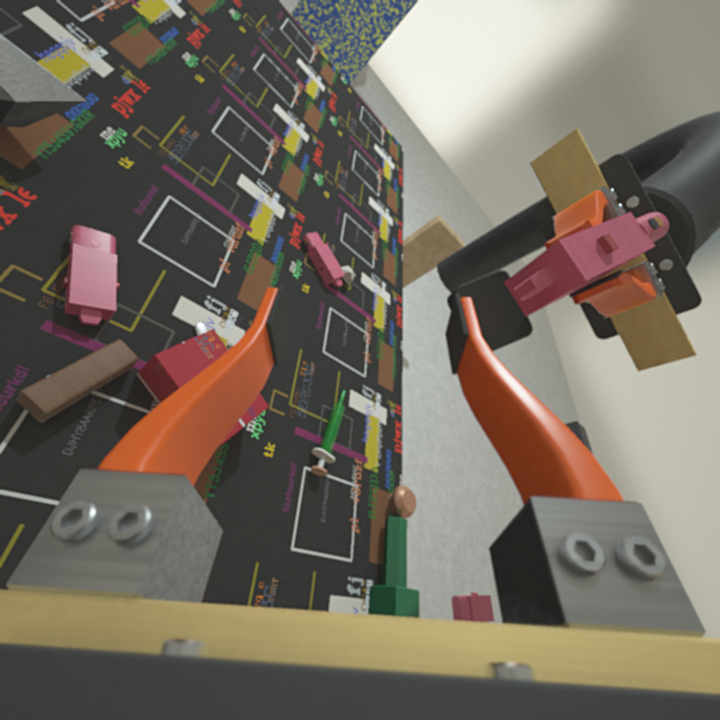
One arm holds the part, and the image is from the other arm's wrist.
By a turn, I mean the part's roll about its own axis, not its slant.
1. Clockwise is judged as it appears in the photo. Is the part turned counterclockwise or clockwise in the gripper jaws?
counterclockwise
